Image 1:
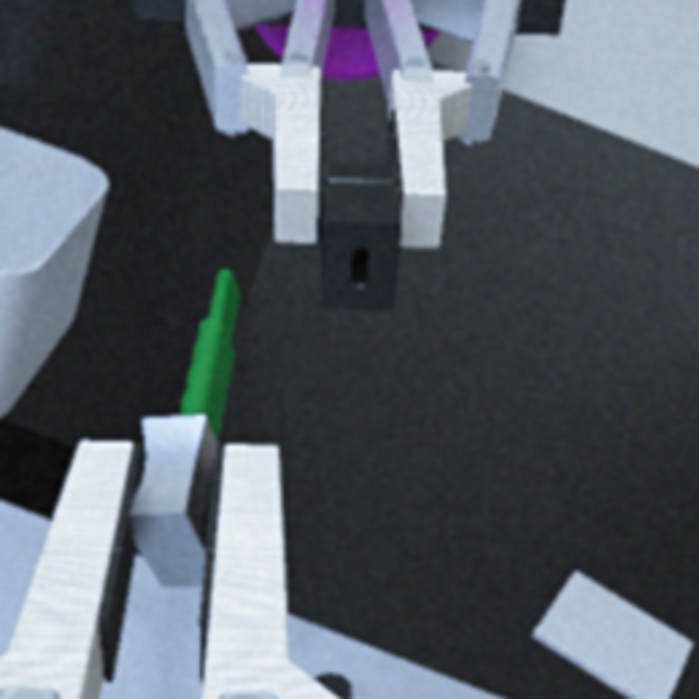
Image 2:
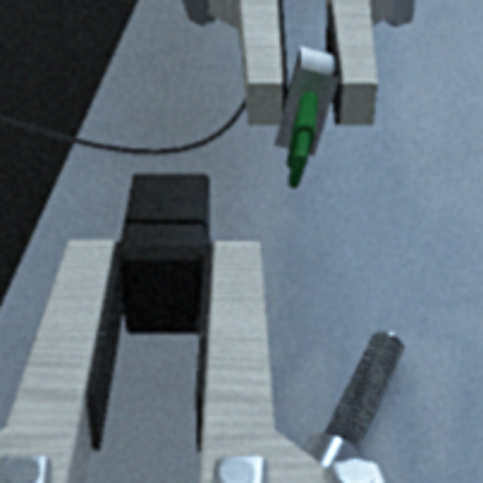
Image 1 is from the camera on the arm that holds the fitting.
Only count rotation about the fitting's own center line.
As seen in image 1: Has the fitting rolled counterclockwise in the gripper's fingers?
yes
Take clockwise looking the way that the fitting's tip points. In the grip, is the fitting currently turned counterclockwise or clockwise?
counterclockwise
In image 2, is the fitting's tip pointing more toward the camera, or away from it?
toward
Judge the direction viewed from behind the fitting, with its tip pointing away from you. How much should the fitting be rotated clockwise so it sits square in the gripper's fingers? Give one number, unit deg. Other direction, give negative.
14
